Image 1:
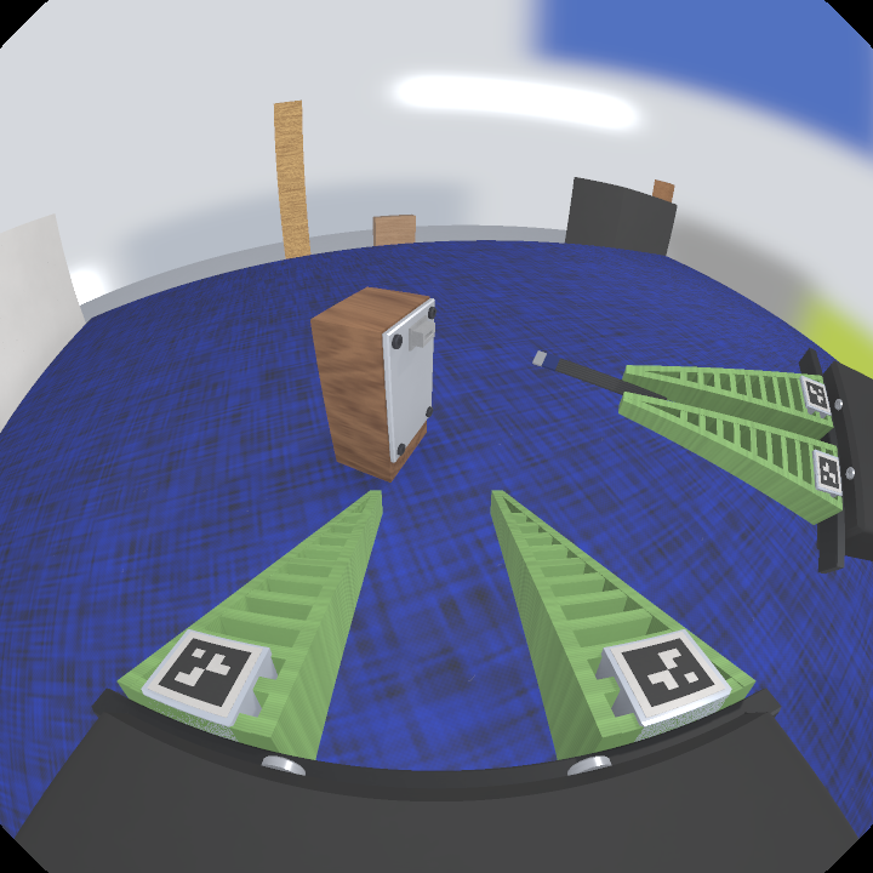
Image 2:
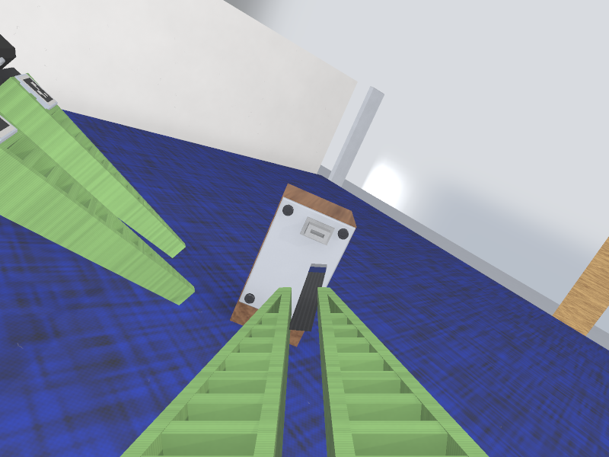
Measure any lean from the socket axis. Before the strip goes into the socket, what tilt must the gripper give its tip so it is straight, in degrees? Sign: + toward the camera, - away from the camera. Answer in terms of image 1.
+6°
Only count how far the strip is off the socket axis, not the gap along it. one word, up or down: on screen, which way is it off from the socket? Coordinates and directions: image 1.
up
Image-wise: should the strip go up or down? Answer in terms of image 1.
Down
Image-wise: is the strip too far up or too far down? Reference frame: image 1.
Too far up
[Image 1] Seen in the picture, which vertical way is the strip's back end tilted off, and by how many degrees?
Down, 3°
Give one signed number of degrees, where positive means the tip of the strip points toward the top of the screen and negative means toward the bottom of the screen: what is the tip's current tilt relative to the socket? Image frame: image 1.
3
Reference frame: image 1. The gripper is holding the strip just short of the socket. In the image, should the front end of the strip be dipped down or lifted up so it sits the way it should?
down
